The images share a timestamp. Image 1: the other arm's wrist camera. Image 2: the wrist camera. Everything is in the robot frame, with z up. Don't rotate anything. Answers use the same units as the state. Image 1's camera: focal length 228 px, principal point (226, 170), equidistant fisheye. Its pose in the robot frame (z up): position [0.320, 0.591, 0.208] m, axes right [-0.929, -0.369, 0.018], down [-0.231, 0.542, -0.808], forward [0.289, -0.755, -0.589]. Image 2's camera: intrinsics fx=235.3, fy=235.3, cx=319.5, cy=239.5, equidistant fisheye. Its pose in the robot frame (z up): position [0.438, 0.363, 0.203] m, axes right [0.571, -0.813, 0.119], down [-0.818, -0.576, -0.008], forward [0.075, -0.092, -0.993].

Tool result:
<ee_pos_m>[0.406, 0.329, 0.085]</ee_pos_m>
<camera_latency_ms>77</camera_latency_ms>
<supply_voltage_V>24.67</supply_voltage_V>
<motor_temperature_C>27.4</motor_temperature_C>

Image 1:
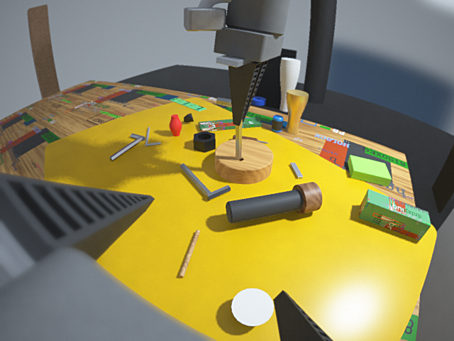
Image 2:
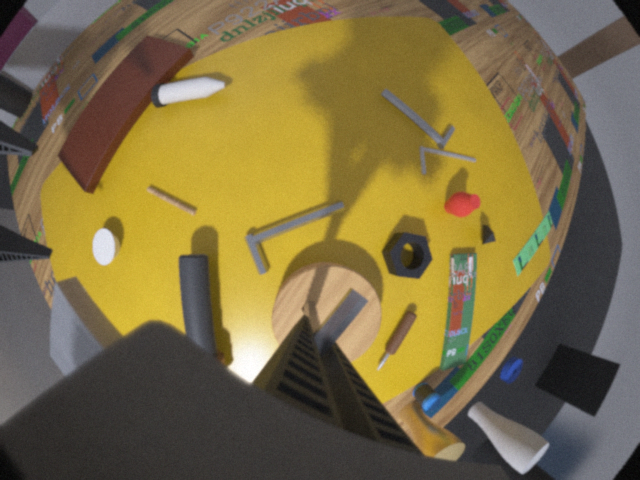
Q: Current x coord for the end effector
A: 0.406 m
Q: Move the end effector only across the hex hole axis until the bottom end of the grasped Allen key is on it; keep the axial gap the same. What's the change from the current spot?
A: [-0.003, 0.000, 0.000]
